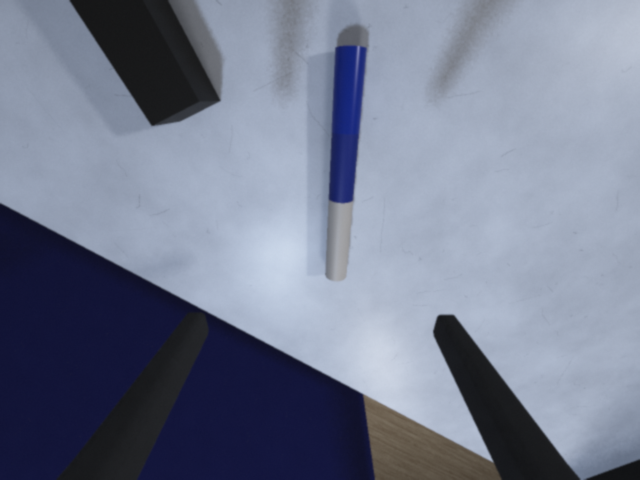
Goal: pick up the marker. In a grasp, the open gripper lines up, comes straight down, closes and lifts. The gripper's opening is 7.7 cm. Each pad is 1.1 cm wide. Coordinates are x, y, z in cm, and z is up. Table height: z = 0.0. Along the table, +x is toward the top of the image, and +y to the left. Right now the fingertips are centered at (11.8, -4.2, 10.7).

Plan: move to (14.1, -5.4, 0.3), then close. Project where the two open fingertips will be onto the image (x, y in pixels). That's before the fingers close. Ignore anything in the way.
(280, 176) and (401, 176)

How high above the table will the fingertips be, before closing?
0.3 cm

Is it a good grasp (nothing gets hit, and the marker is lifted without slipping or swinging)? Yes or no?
Yes

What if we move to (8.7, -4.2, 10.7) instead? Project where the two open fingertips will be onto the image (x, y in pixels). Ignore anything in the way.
(222, 381) and (418, 383)

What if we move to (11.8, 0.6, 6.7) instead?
(137, 258) and (300, 260)

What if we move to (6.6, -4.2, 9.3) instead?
(239, 381) and (401, 382)

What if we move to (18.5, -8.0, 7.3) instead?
(319, 99) and (551, 100)

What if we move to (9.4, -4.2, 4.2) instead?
(256, 271) and (385, 272)

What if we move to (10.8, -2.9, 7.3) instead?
(212, 284) and (376, 285)

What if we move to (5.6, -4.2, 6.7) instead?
(254, 350) and (387, 351)

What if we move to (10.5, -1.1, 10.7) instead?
(128, 349) and (340, 351)
